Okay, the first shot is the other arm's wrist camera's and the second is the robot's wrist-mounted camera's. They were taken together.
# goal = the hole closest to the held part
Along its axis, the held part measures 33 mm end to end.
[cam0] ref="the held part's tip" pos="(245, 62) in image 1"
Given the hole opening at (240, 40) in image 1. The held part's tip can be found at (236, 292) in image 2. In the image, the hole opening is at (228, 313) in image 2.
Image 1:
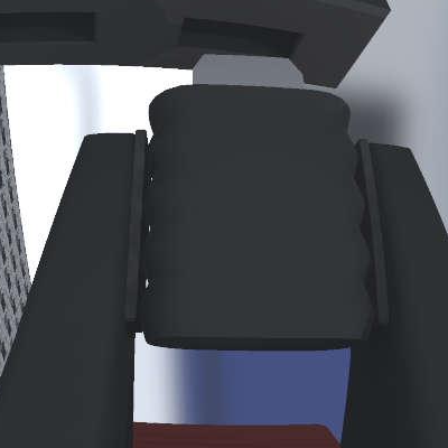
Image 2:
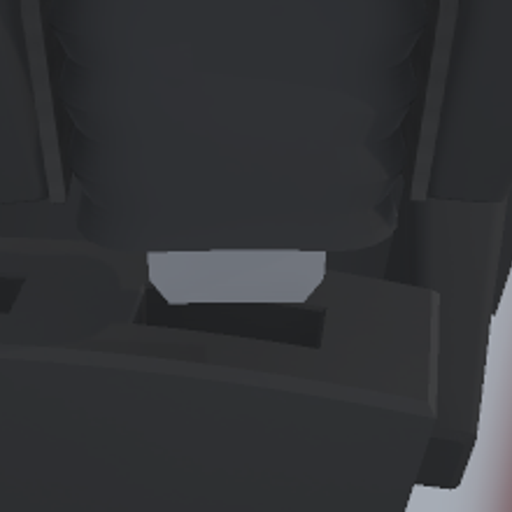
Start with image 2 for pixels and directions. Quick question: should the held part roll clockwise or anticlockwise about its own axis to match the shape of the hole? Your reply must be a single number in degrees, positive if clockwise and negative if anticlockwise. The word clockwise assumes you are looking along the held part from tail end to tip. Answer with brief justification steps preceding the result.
Across its tip, its midline runs from (170, 293) to (302, 292)
Matched to the hole, that would run from (171, 287) to (301, 299)
So it's rolled about 10° anticlockwise
=> 10
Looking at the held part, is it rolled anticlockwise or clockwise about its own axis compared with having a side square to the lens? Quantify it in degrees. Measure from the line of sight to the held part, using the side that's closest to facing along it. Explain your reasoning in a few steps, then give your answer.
Across its tip, its midline runs from (170, 293) to (302, 292)
Square to the camera, that would run from (170, 292) to (302, 293)
So it's rolled about 2° anticlockwise
=> Anticlockwise, 2°
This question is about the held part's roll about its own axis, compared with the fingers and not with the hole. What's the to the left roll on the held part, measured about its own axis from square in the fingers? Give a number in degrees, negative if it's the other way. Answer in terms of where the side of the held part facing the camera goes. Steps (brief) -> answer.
Across its tip, its midline runs from (170, 293) to (302, 292)
Square in the fingers, that would run from (170, 293) to (302, 292)
So it's rolled about 0°
=> 0
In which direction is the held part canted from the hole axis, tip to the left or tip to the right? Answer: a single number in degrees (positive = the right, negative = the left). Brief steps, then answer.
Tip at (236, 292)
20 mm back along its center line: (237, 63)
If it were straight, that would be at (255, 62)
The difference has a component of 17.9 px to the left
At about 16.04 px/mm, that's 17.9 / 16.04 = 1.1 mm
Its tail end leans asin(1.1 / 20) = 3° that way, so its tip points to the right
=> 3
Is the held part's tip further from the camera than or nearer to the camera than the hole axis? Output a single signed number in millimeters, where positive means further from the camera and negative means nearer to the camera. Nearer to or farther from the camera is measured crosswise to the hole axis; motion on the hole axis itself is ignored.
-0.9
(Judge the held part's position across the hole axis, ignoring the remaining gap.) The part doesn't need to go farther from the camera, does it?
Yes, it does.
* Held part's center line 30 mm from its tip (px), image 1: (256, 314)
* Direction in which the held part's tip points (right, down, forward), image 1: [0.05, -0.96, 0.26]
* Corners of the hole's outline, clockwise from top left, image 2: (145, 285), (322, 309), (316, 346), (132, 321)
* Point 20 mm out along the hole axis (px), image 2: (246, 94)
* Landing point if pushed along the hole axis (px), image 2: (233, 320)
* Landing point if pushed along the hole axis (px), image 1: (242, 45)
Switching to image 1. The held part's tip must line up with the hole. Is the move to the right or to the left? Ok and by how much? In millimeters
Left, 0.2 mm
